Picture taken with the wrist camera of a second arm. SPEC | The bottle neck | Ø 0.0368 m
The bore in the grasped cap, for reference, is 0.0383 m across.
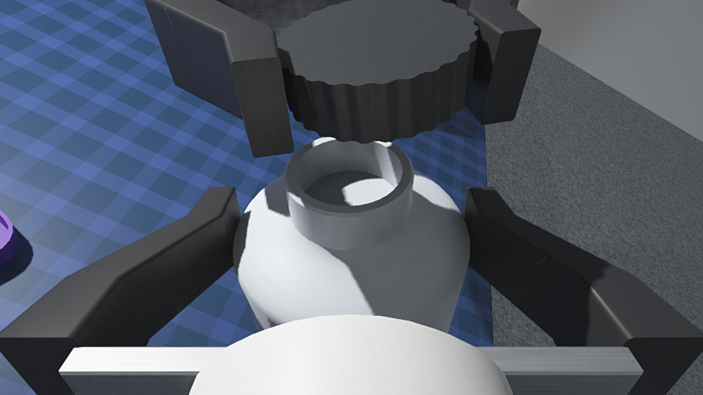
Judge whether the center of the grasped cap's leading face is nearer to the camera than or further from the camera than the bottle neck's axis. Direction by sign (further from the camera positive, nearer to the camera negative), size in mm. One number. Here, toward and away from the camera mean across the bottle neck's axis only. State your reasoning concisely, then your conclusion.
Leading end at (377, 86), bottle neck at (348, 168)
Gap along the axis ≈ 24.1 mm
Pushed straight on, it lands at (375, 165)
Its miss has a component of 3.1 px further from the camera
Scale that way ≈ 2.22 px/mm
Offset = 3.1 / 2.22 = 1.4 mm
=> 1.4
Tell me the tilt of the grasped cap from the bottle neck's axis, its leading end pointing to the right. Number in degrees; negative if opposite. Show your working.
Leading end at (377, 86)
10 mm back along its center line: (374, 46)
If it were straight, that would be at (378, 45)
The difference has a component of 4.3 px to the left
At about 4.49 px/mm, that's 4.3 / 4.49 = 1.0 mm
Its back end leans asin(1.0 / 10) = 6° that way, so its leading end points to the right
=> 6
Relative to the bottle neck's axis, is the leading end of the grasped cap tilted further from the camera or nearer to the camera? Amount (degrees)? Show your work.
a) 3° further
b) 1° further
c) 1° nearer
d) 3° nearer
If it were straight, the grasped cap would be seen about 63° from end-on
It's seen about 60° from end-on
Its back end leans 63 - 60 = 3° nearer to the camera, so its leading end points further from the camera
=> a
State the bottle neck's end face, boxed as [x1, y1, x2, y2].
[286, 133, 411, 213]
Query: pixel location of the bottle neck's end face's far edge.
(349, 133)
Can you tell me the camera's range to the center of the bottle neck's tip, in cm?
10.9 cm
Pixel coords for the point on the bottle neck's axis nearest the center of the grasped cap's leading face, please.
(345, 90)
